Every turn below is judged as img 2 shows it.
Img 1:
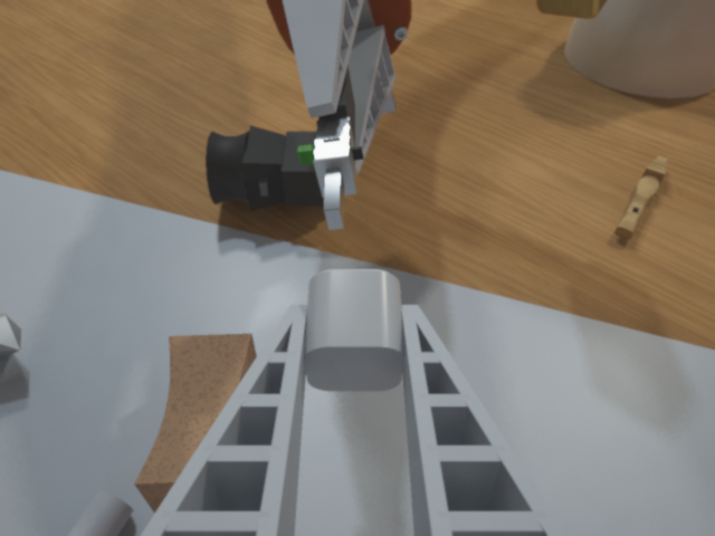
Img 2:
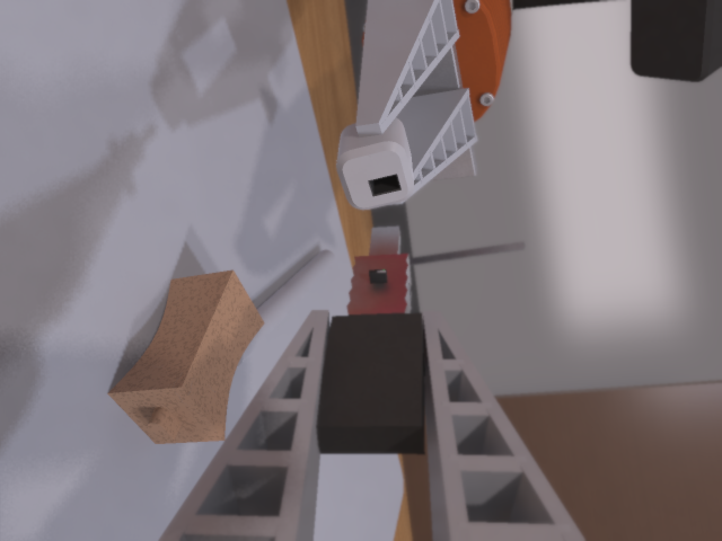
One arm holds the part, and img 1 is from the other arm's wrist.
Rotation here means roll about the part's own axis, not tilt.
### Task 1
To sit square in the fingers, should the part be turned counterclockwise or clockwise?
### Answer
Clockwise

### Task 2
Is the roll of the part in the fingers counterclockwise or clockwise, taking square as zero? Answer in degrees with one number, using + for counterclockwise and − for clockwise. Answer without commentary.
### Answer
+7

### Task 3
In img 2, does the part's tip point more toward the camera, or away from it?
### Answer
Away
